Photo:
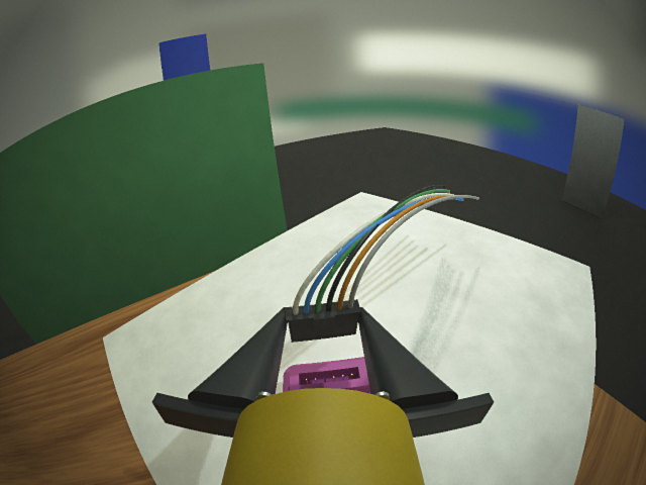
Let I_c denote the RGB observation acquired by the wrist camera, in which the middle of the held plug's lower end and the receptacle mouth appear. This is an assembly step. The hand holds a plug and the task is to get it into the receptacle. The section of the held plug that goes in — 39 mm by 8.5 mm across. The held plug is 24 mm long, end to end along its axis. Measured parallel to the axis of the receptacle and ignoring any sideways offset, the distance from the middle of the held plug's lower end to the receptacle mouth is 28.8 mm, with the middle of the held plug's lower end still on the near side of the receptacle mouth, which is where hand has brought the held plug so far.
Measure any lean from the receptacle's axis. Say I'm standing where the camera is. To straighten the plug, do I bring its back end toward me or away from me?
Away
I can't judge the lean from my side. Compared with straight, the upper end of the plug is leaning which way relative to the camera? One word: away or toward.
toward
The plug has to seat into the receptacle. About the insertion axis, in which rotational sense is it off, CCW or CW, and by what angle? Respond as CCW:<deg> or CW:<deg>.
CCW:4
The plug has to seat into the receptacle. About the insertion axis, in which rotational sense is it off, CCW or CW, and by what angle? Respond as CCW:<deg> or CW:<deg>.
CCW:4
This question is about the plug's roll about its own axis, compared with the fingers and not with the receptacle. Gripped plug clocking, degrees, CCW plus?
+8°
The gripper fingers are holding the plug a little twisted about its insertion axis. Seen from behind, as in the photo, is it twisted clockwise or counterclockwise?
Counterclockwise
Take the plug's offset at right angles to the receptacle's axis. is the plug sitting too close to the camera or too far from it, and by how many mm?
too far from the camera, 14.2 mm
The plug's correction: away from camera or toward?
Toward the camera.
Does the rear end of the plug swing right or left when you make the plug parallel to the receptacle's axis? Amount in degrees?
4° left
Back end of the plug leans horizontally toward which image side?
Right
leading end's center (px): (323, 333)
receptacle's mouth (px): (329, 376)
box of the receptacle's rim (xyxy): [298, 366, 360, 384]
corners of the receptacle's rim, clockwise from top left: (298, 373), (358, 366), (360, 378), (299, 384)
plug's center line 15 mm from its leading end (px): (323, 319)
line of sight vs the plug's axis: 32°
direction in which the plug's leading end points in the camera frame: [0.00, 0.78, 0.62]
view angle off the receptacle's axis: 30°
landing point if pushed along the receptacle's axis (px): (326, 358)
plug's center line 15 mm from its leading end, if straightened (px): (320, 316)
